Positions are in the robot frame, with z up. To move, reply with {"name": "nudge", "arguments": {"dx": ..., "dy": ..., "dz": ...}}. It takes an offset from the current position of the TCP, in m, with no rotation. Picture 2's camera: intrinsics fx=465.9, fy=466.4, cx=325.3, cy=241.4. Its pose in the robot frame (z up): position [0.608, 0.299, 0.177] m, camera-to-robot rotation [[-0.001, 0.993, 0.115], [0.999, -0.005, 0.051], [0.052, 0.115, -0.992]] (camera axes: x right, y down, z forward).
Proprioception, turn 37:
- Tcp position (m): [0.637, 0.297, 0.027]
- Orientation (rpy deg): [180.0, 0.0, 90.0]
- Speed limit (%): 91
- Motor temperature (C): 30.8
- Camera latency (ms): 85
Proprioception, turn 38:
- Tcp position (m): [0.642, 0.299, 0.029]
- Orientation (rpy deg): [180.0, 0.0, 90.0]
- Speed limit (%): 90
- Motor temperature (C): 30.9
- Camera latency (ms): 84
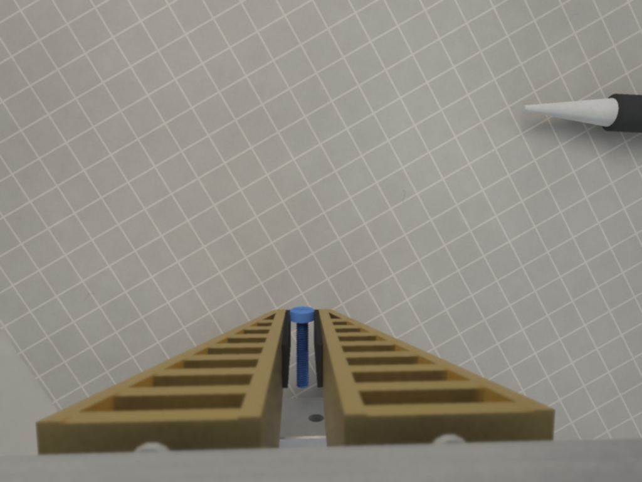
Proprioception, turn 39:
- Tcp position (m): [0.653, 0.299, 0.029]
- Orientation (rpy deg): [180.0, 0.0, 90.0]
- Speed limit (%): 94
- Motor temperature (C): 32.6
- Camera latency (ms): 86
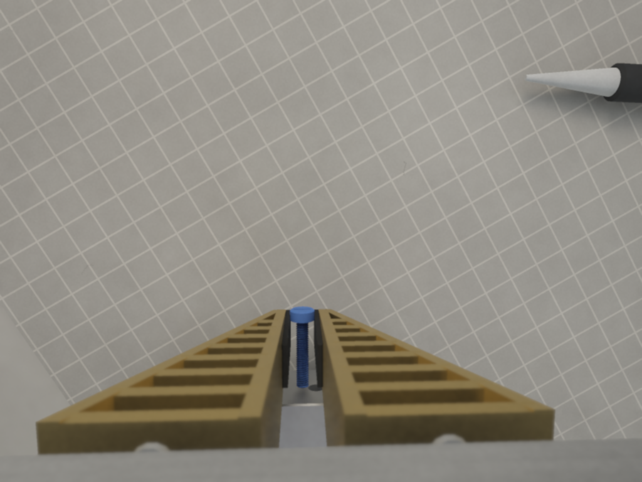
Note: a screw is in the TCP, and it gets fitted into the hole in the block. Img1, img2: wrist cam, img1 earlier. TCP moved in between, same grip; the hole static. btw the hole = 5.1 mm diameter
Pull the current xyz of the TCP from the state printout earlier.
[0.653, 0.299, 0.029]
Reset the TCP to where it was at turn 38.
{"name": "nudge", "arguments": {"dx": -0.011, "dy": 0.000, "dz": 0.000}}
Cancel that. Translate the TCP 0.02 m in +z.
{"name": "nudge", "arguments": {"dx": 0.000, "dy": 0.000, "dz": 0.020}}
